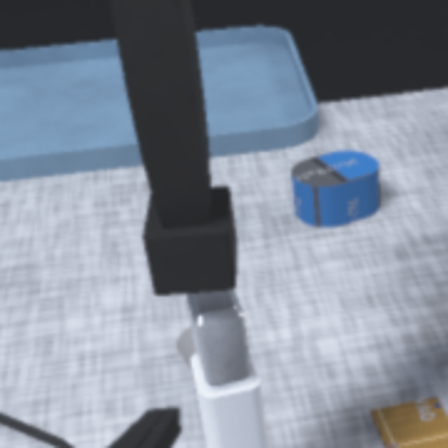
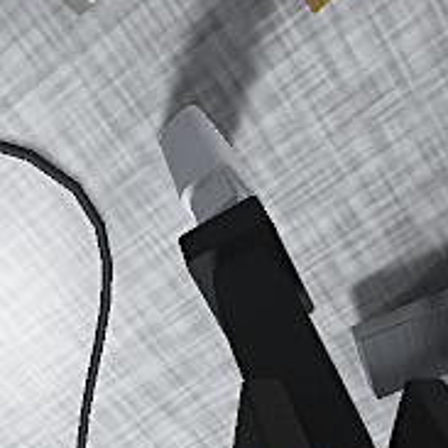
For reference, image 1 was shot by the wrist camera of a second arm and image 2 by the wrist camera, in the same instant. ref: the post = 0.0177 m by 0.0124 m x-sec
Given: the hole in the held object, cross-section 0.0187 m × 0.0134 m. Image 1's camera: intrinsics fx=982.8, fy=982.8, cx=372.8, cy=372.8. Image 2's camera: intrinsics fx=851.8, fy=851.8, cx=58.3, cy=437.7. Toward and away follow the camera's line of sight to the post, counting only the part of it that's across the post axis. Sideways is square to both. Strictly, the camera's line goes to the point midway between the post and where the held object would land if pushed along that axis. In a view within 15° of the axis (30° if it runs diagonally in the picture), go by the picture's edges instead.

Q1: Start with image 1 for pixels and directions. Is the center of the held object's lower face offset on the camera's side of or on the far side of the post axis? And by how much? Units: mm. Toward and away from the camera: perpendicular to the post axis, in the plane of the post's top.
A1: 0 mm

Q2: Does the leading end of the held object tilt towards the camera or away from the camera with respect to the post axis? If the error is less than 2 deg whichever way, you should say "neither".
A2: neither

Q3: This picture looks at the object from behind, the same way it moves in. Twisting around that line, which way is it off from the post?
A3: Clockwise.

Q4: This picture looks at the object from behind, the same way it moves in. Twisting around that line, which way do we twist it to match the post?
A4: Counterclockwise.
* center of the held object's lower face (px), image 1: (197, 267)
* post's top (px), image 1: (212, 296)
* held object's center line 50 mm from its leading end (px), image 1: (163, 67)
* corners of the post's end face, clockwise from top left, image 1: (191, 286), (225, 279), (235, 307), (200, 314)
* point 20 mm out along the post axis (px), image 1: (201, 226)
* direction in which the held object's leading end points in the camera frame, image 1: [0.04, 0.80, 0.60]
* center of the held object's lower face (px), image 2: (238, 260)
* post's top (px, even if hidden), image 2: (241, 238)
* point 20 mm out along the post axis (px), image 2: (258, 272)
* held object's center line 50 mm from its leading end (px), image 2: (288, 367)
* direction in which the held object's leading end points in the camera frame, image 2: [-0.01, -0.56, 0.83]
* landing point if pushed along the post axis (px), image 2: (232, 245)
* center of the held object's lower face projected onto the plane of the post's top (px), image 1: (202, 298)

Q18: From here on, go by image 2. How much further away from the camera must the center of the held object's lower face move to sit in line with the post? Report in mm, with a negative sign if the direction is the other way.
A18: 0

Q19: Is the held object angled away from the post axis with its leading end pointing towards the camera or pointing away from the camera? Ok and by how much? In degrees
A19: 0 deg
